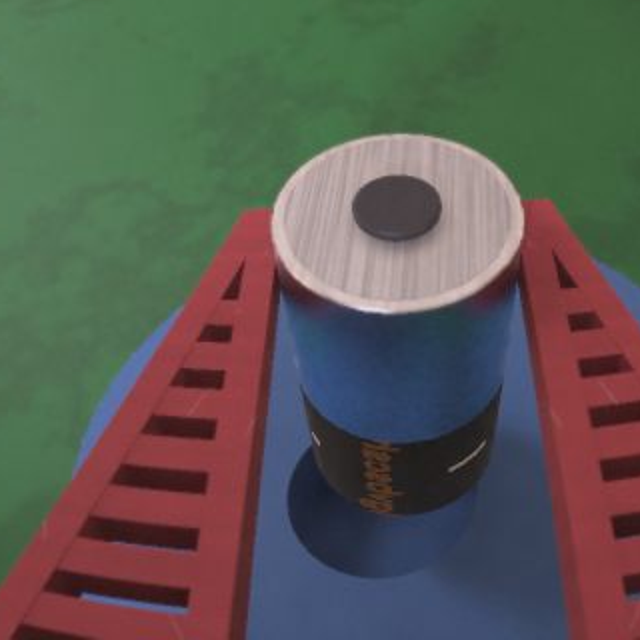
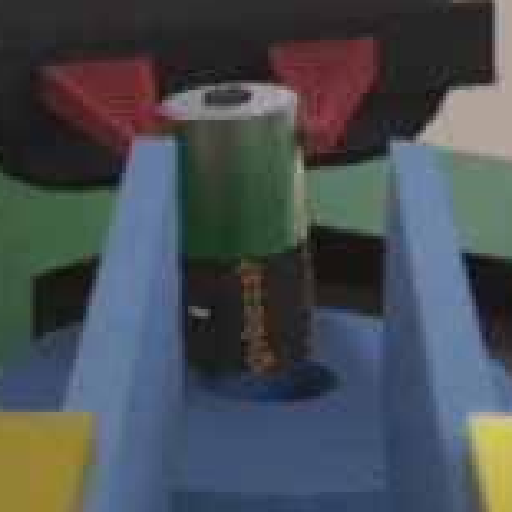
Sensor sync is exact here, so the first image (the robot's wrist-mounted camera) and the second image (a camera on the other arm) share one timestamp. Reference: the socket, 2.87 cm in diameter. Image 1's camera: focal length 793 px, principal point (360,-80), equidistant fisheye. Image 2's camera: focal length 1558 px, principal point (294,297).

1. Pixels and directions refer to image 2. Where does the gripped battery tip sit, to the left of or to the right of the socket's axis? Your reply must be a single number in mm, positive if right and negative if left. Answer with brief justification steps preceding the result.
Lower end at (248,350), socket at (267,377)
Gap along the axis ≈ 7.8 mm
Pushed straight in, it lands at (247,387)
Its miss has a component of 19.2 px left
Scale that way ≈ 5.02 px/mm
Offset = 19.2 / 5.02 = 3.8 mm
So: -3.8

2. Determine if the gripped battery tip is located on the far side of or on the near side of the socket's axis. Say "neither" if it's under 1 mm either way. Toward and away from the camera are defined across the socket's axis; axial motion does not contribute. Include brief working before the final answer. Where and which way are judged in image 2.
Image 2: lower end at (248,350), socket at (267,377)
Image 1: lower end at (403,439), socket at (380,493)
Let g be the gap along the axis, d the offset away from image 2's camera, and s the offset to the right in image 2
s ≈ -3.8 mm
In image 2 it looks 5.2 mm out along the axis: 0.94 g + 0.34 d = 5.2
In image 1 it looks 6.5 mm out along the axis: 0.37 g - 0.83 d + 0.41 s = 6.5
Solving: g = 7.8 mm, d = -6.2 mm
So: near side

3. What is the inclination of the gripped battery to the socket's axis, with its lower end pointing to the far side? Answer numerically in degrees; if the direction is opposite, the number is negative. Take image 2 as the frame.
4

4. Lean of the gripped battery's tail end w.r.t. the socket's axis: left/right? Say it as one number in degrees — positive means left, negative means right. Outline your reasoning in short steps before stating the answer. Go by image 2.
Lower end at (248,350)
50 mm back along its center line: (228,99)
If it were straight, that would be at (256,94)
The difference has a component of 28.2 px left
At about 5.39 px/mm, that's 28.2 / 5.39 = 5.2 mm
Its tail end leans asin(5.2 / 50) = 6° that way, so its lower end points right
So: 6
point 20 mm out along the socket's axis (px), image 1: (358,443)
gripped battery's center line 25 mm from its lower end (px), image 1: (400,348)
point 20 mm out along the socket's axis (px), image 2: (270,281)
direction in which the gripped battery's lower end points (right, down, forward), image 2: [0.07, 0.93, 0.36]
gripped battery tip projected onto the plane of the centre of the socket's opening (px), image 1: (409,458)
